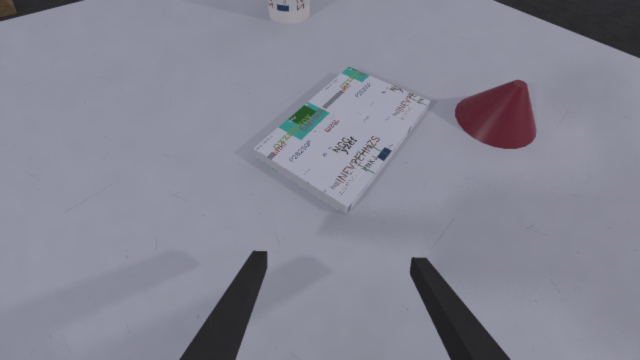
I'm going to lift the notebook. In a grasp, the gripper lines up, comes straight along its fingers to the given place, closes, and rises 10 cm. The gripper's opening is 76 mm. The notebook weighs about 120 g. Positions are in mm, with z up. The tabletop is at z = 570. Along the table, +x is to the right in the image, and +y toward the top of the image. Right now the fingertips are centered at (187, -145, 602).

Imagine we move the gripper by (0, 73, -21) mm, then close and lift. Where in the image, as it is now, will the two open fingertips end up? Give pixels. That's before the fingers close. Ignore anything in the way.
(282, 171) and (384, 175)

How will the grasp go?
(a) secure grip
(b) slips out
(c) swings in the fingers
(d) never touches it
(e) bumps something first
b
